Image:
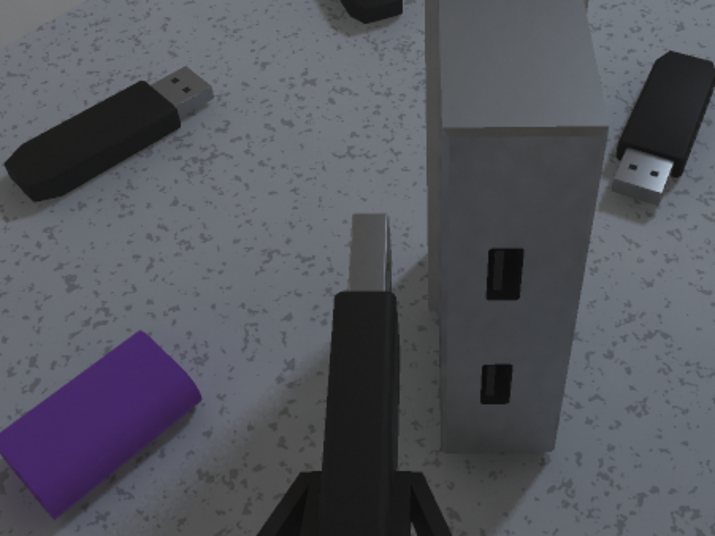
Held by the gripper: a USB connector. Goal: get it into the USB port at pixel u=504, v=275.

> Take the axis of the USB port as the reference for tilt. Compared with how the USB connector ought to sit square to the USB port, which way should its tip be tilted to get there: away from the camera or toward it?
Away from the camera
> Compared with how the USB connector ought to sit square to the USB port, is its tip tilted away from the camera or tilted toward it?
Toward it
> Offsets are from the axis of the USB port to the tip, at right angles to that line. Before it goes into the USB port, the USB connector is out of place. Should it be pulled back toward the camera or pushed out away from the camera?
Pushed out
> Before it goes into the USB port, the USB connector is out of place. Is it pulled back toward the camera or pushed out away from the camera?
Pulled back
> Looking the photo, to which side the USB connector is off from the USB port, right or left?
Left
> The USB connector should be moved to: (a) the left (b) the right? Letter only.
b
